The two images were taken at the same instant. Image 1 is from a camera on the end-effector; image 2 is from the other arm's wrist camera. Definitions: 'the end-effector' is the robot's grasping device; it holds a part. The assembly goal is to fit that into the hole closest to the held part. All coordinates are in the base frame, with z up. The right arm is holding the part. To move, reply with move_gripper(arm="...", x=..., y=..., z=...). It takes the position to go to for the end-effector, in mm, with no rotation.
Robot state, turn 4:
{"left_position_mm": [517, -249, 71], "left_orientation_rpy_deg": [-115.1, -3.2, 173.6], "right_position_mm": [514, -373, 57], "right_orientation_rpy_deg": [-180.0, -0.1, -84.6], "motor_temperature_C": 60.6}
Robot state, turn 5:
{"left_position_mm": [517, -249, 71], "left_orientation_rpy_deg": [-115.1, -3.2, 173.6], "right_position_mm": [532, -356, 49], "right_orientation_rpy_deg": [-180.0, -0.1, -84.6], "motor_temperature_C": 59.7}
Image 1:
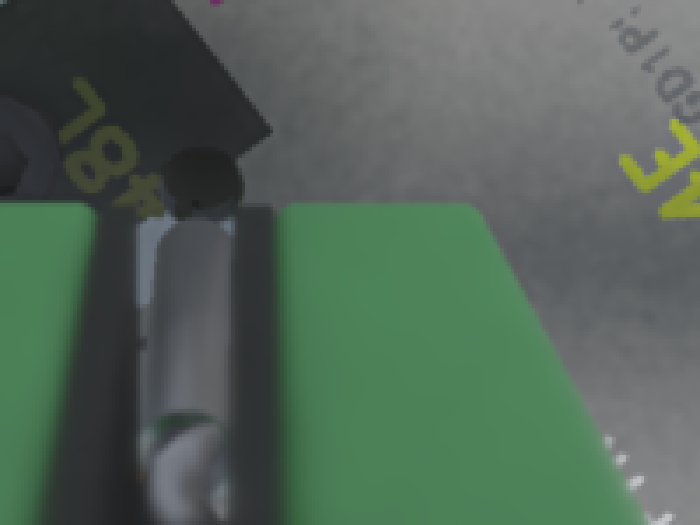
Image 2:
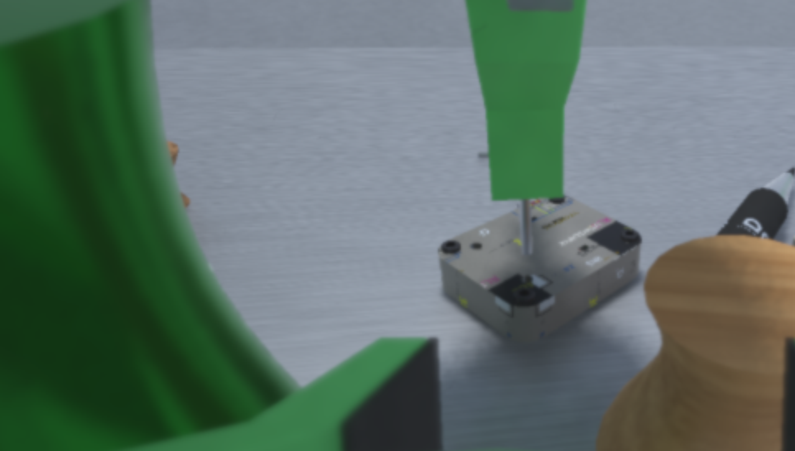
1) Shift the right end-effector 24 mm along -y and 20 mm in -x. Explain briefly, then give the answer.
Now at [532, -356, 49]
Move by [-20, -24, 0]
x: 532 - 20 = 512
y: -356 - 24 = -380
z: 49 + 0 = 49
Answer: move_gripper(arm="right", x=512, y=-380, z=49)
